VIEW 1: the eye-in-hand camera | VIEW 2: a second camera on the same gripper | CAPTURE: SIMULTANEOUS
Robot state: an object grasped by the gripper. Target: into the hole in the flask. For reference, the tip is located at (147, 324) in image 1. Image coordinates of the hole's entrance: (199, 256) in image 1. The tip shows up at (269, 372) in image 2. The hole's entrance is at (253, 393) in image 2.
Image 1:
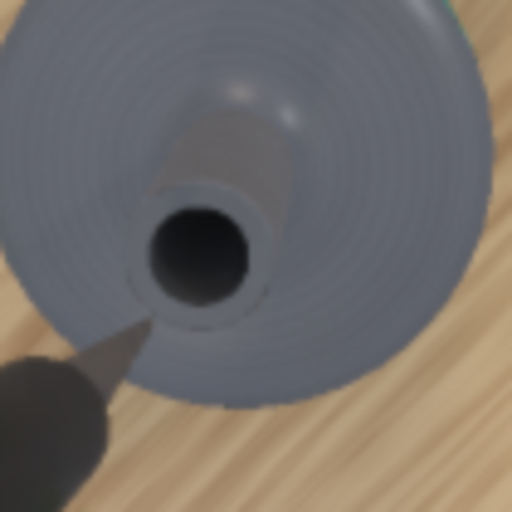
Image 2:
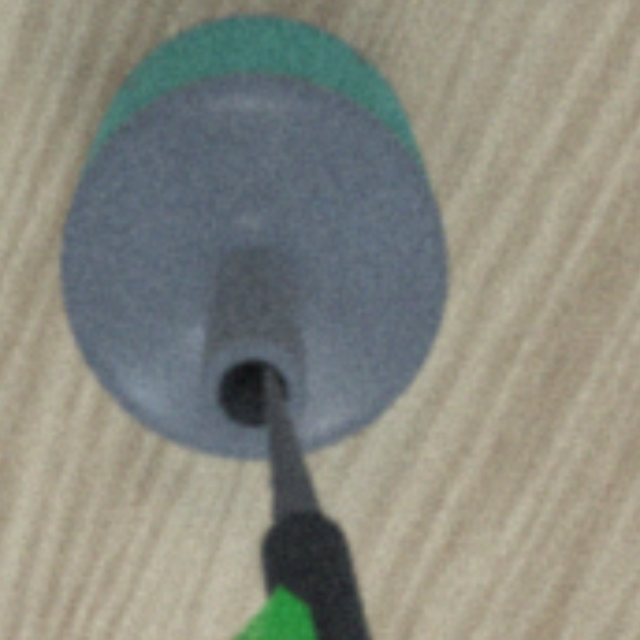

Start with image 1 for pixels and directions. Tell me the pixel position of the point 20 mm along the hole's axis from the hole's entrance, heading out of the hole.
(179, 307)

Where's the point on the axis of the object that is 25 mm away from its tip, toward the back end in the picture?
(98, 371)

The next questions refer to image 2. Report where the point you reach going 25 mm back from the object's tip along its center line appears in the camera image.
(286, 459)

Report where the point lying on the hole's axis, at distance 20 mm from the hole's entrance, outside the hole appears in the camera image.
(252, 449)

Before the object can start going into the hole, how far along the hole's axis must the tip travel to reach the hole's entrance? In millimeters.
8.0 mm

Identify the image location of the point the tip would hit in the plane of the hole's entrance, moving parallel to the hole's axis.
(269, 352)

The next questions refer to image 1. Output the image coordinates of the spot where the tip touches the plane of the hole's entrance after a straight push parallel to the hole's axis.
(156, 304)

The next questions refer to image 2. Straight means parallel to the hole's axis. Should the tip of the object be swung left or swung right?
It should be swung right.

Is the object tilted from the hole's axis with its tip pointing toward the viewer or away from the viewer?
toward

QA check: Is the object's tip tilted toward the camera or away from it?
The tip is tilted 4° toward the camera.

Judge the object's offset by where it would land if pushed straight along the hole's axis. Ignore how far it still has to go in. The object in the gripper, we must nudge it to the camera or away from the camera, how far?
Away from the camera, 5.4 mm.

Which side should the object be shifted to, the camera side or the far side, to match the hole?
The far side, 5.4 mm.

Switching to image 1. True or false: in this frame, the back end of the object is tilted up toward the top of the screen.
True

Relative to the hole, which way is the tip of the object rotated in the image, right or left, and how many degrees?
Right, 2 degrees
